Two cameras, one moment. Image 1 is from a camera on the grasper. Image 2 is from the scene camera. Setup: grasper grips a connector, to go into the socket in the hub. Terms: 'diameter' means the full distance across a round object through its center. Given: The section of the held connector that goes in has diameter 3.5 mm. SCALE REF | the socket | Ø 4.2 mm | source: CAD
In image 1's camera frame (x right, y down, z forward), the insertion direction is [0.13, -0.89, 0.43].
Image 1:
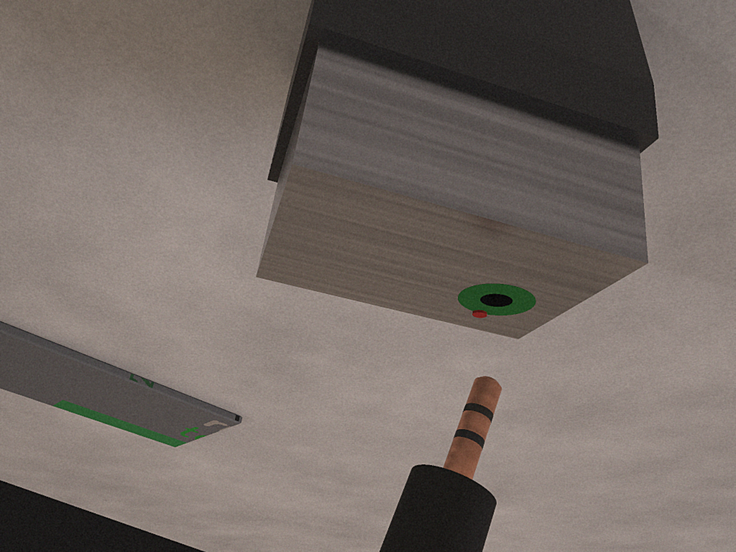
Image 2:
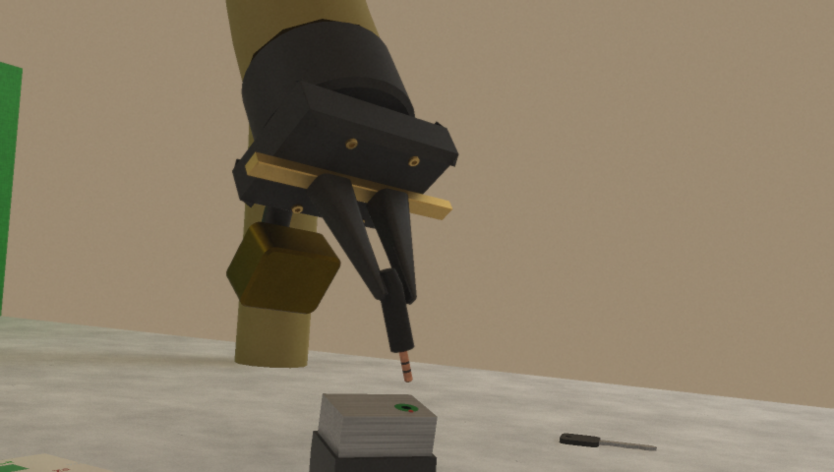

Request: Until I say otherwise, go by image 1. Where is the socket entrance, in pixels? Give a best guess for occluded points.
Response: [496, 300]

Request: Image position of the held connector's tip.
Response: [489, 381]

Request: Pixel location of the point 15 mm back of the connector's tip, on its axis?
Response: [450, 495]

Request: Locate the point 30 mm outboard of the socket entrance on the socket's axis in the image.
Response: [485, 547]

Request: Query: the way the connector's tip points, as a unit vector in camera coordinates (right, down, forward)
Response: [0.39, -0.75, 0.53]

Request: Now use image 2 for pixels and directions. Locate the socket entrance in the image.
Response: [406, 407]

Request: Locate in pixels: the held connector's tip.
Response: [408, 381]

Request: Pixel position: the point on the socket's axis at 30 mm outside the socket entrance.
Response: [416, 336]

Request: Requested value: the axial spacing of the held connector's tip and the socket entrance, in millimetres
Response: 11 mm

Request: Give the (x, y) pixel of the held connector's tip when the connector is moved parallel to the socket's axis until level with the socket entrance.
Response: [405, 407]

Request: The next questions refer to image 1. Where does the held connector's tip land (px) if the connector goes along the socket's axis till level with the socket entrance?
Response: [492, 299]

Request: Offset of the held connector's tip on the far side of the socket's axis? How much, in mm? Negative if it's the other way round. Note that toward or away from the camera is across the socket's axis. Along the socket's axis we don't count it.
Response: 0

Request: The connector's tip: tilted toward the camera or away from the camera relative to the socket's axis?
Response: away

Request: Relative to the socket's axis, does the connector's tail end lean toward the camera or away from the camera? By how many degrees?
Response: toward, 12°

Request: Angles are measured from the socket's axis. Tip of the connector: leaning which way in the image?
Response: Right

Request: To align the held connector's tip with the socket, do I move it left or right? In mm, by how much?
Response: 0 mm

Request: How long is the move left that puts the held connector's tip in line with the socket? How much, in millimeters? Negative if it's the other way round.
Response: 0
